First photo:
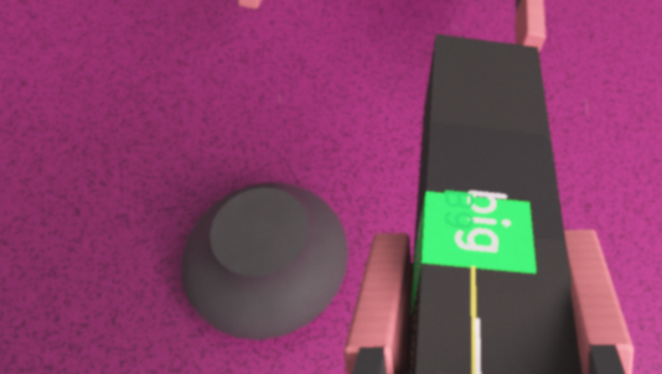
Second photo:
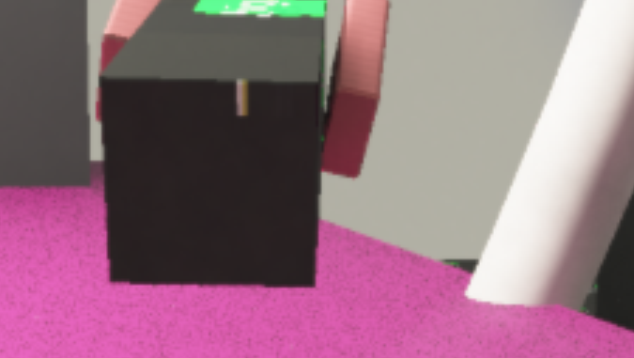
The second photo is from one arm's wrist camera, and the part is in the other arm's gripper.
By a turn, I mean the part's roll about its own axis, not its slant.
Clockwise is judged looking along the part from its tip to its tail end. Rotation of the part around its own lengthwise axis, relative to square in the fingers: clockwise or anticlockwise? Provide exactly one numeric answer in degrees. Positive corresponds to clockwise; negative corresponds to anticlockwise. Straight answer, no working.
-11

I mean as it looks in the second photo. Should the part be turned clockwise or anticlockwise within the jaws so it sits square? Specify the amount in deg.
clockwise, 11°

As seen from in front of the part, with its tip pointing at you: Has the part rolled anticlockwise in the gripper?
yes

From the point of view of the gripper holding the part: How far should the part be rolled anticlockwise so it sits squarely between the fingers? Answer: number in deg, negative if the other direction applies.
11
